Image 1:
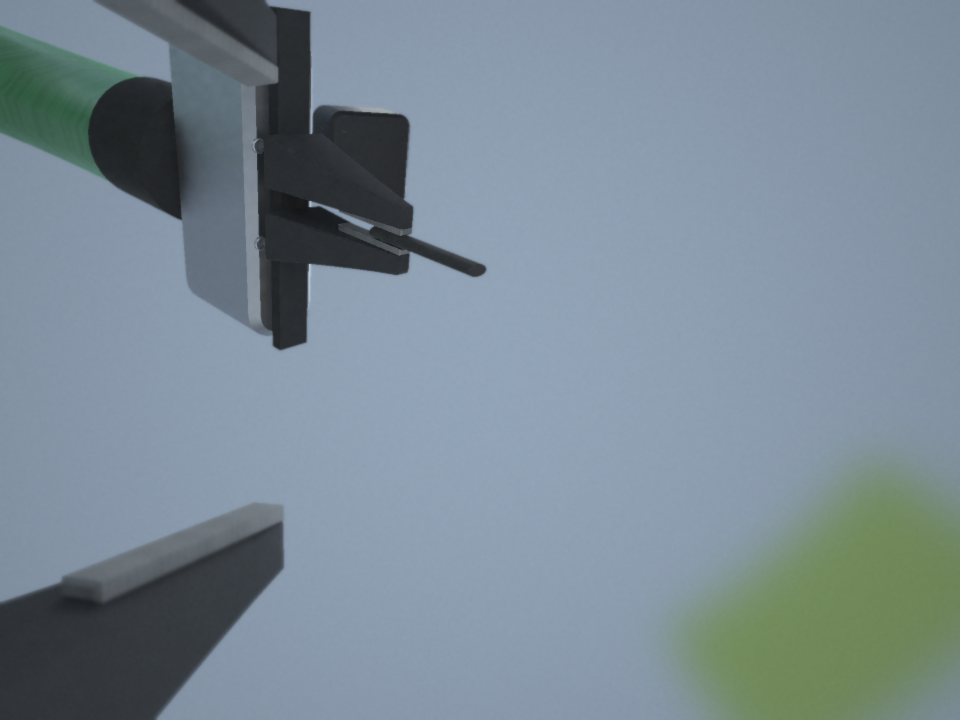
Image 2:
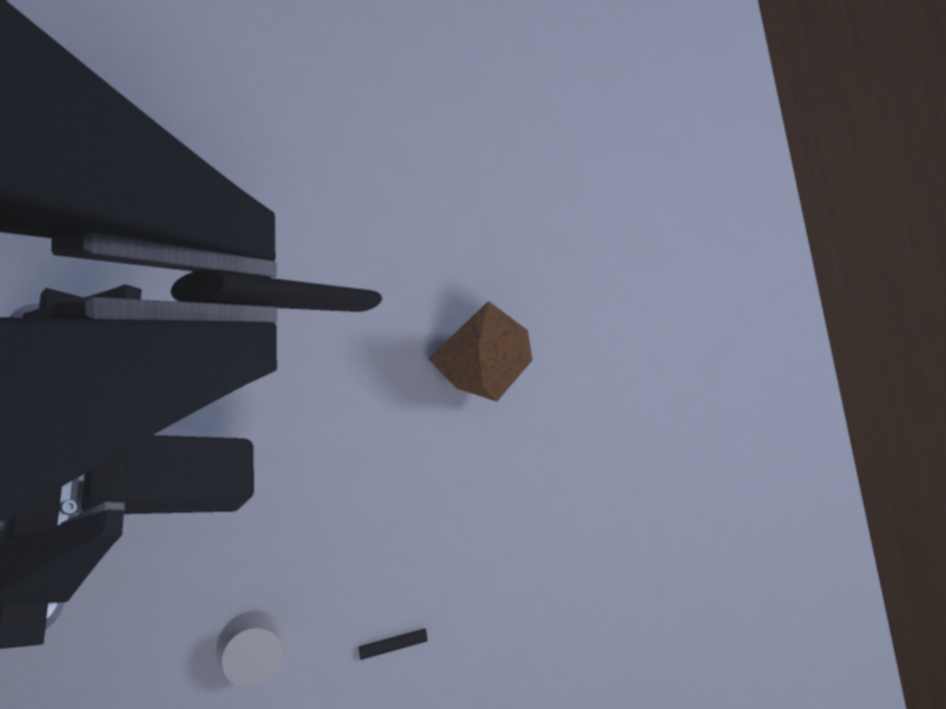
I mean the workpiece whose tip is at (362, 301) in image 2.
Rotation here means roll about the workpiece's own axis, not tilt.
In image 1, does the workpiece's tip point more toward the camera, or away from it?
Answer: Toward
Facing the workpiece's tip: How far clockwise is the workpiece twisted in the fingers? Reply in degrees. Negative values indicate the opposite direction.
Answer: 8
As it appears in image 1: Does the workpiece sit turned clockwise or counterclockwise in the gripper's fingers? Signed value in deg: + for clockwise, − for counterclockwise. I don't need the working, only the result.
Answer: 8
